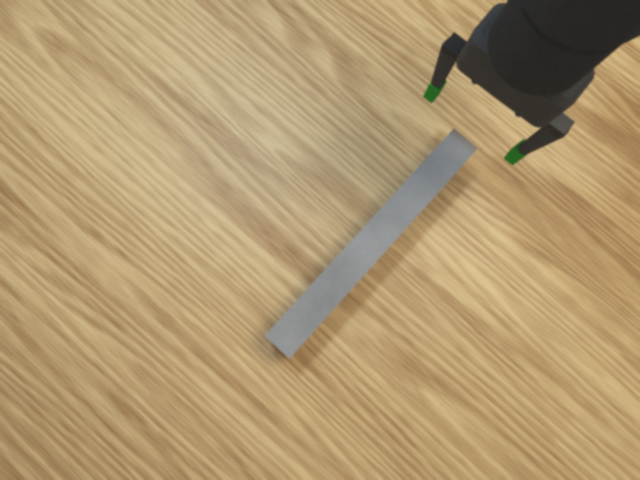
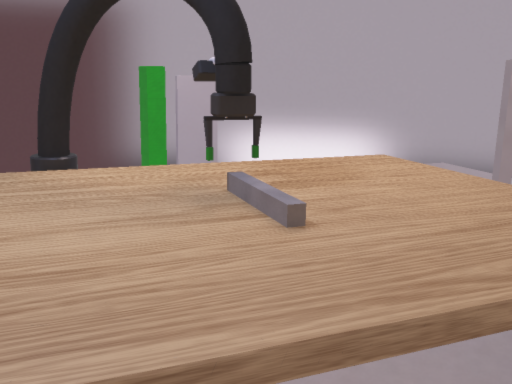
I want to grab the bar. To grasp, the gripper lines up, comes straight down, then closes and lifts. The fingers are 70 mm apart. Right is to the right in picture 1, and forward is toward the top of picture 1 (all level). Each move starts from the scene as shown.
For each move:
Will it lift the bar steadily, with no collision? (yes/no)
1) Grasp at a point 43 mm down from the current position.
yes
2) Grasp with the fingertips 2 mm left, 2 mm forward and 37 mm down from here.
yes
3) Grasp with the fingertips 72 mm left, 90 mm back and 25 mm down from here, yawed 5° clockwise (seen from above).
yes
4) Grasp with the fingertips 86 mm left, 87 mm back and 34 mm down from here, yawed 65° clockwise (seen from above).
no
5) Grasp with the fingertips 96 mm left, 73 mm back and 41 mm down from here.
no
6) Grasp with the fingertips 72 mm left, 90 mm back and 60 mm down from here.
no
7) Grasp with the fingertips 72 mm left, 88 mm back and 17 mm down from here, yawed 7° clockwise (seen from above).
no
